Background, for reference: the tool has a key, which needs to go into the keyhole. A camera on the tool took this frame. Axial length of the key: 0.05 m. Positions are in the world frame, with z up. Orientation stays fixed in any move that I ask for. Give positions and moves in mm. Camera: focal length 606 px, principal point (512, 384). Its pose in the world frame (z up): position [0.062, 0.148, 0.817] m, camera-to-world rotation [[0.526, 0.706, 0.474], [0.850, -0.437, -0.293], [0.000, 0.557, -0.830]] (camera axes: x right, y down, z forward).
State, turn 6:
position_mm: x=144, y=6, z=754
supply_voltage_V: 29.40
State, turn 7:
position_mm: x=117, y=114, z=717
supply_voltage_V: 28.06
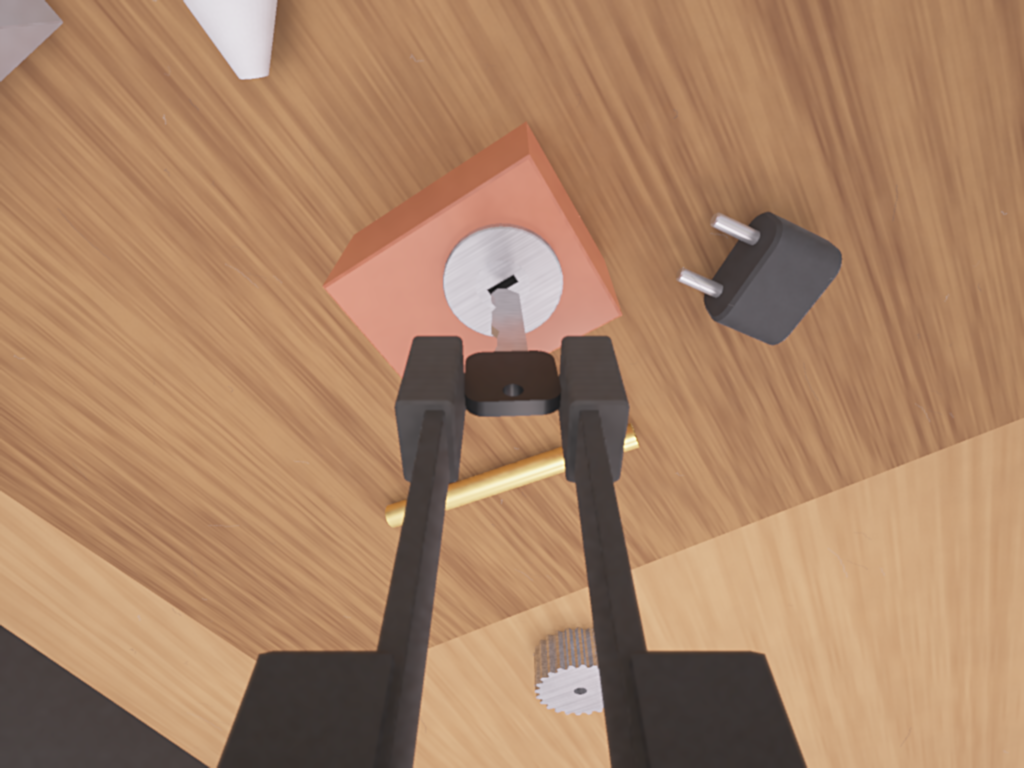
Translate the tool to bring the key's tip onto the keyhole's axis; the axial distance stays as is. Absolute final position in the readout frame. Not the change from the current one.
x=117, y=114, z=717
